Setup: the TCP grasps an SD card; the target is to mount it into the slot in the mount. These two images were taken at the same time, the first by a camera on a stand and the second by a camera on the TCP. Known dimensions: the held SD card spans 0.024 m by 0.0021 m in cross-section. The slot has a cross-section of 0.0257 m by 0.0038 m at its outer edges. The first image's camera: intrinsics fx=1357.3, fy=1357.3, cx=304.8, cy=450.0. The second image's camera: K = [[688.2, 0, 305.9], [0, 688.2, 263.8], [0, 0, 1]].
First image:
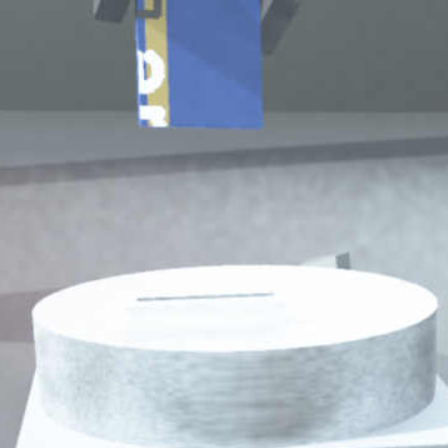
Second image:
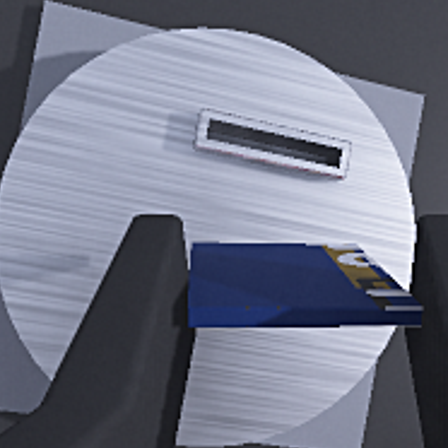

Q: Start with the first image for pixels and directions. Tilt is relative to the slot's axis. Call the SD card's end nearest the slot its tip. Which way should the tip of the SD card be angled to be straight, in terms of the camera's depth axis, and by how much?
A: Away from the camera, 13°
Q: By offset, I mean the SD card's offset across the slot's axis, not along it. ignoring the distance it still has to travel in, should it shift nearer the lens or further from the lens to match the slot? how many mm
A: nearer the lens, 21 mm
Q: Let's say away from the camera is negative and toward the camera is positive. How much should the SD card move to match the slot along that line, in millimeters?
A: +21 mm
